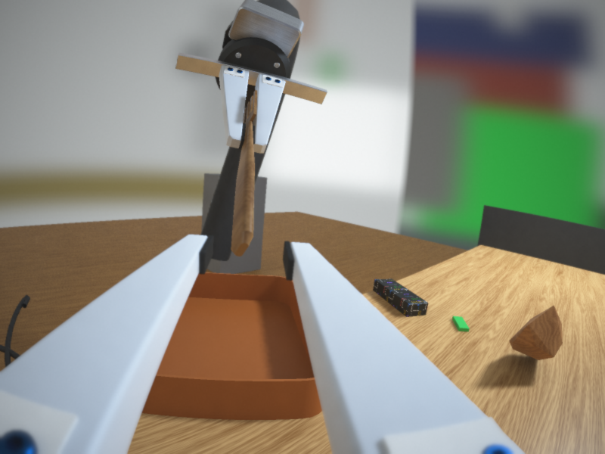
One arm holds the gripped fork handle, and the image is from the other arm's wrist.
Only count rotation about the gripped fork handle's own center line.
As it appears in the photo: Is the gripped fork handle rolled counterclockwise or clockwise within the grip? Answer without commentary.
Clockwise
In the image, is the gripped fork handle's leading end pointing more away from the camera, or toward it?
Toward
